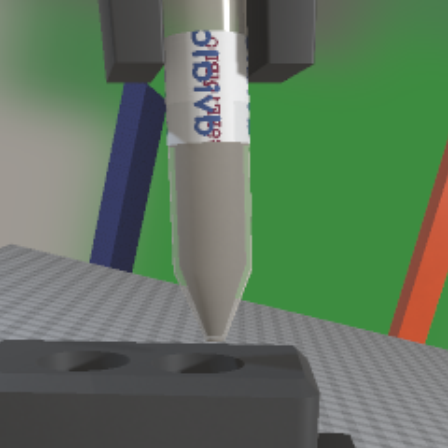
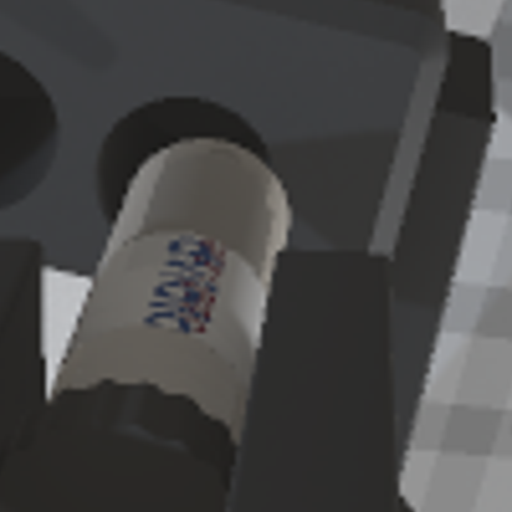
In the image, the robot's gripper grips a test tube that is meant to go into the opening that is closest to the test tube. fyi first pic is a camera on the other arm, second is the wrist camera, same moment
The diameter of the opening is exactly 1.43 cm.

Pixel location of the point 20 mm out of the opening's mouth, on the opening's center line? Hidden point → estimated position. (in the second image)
(163, 291)
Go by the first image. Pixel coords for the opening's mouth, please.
(198, 362)
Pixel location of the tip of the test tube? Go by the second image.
(221, 165)
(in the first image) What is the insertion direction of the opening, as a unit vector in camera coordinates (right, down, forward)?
[-0.02, 0.97, 0.25]
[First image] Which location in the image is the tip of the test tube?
(215, 340)
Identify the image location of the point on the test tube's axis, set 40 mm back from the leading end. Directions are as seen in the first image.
(205, 63)
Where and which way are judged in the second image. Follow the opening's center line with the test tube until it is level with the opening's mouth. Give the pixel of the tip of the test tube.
(223, 151)
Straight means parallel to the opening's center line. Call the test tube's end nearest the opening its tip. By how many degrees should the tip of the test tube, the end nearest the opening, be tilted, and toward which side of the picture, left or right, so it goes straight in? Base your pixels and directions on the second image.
3° to the left
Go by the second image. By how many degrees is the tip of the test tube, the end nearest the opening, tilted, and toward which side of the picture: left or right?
3° to the right
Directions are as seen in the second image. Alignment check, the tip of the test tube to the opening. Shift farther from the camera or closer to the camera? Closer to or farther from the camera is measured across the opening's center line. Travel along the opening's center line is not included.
farther
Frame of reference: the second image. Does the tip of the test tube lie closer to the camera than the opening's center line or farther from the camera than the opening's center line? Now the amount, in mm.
closer, 3 mm
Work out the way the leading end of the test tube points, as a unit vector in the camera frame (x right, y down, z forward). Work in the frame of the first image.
[0.03, 0.97, 0.22]
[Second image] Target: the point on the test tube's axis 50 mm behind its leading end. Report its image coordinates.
(133, 473)
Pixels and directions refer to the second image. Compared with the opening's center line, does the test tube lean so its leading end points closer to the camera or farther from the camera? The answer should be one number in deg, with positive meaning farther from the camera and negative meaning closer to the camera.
2
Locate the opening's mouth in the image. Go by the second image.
(184, 180)
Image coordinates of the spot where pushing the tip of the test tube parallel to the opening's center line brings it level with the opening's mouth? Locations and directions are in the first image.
(214, 358)
